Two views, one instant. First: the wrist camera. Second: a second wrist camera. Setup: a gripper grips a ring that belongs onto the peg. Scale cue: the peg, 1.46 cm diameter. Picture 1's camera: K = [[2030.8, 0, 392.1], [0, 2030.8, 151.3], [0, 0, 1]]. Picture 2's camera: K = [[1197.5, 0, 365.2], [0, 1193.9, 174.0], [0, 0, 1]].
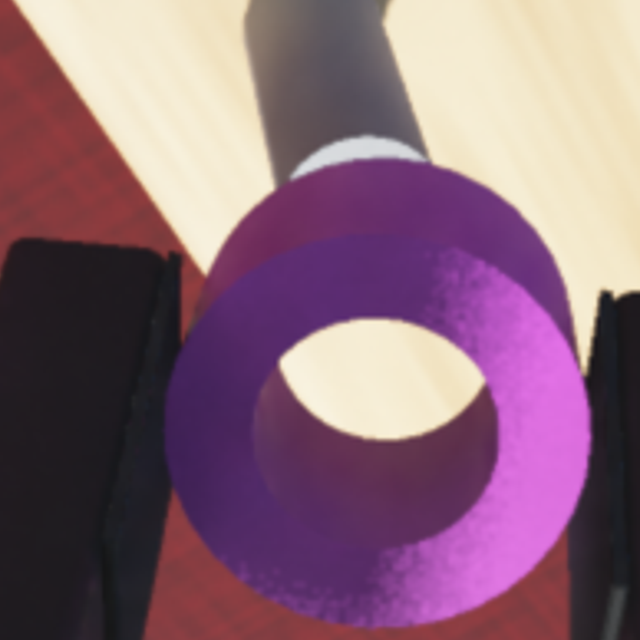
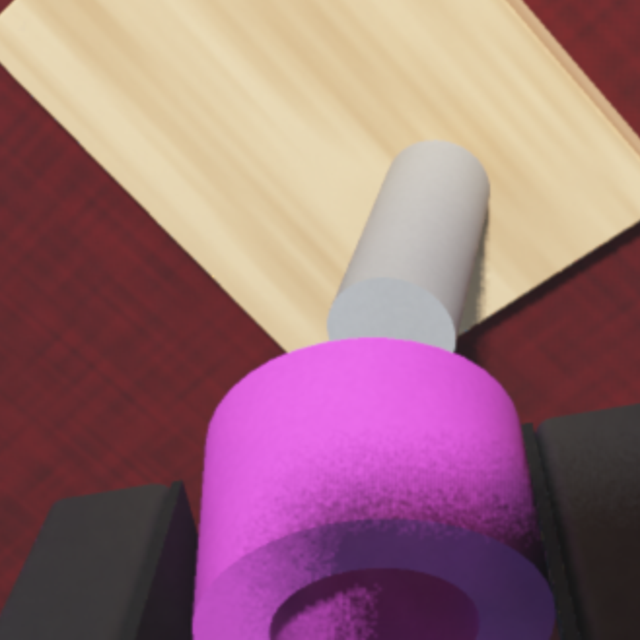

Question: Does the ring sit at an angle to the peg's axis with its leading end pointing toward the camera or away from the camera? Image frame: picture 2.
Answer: toward

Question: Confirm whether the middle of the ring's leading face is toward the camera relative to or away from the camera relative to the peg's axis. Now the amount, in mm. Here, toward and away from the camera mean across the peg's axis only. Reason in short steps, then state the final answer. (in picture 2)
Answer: Picture 2: leading end at (363, 446), peg at (390, 333)
Picture 1: leading end at (385, 337), peg at (361, 208)
Let g be the gap along the axis, d the offset away from picture 2's camera, and s the offset to the right in picture 2
s ≈ 0.9 mm
In picture 2 it looks 11.2 mm out along the axis: 0.58 g + 0.81 d = 11.2
In picture 1 it looks 10.4 mm out along the axis: 0.54 g - 0.62 d - 0.57 s = 10.4
Solving: g = 19.8 mm, d = -0.4 mm
Answer: toward, 0.4 mm

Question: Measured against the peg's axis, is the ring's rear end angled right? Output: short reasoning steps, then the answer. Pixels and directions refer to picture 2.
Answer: Leading end at (363, 446)
10 mm back along its center line: (369, 533)
If it were straight, that would be at (341, 517)
The difference has a component of 31.0 px right
At about 11.15 px/mm, that's 31.0 / 11.15 = 2.8 mm
Its rear end leans asin(2.8 / 10) = 16° that way, so its leading end points left
Answer: yes

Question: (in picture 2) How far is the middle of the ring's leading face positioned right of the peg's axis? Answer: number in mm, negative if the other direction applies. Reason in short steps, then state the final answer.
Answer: Leading end at (363, 446), peg at (390, 333)
Gap along the axis ≈ 19.9 mm
Pushed straight on, it lands at (399, 332)
Its miss has a component of 8.1 px right
Scale that way ≈ 8.98 px/mm
Offset = 8.1 / 8.98 = 0.9 mm
Answer: 0.9

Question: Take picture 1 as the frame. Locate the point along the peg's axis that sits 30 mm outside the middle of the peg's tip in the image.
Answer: (418, 412)

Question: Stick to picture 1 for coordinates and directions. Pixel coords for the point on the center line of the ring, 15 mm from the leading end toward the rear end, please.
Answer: (378, 410)

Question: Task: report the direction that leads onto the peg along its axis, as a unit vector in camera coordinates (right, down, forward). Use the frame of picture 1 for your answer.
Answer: [-0.16, -0.49, 0.85]

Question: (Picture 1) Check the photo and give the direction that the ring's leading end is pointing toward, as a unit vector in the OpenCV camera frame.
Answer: [0.03, -0.27, 0.96]

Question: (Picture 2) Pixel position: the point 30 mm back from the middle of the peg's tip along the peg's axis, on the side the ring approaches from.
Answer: (330, 518)

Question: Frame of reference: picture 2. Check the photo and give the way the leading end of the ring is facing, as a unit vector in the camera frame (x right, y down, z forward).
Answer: [-0.05, -0.61, 0.79]

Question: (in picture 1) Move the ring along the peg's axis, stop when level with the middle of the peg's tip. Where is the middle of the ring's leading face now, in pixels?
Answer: (350, 209)

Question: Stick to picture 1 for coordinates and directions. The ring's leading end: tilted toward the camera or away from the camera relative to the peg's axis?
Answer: away
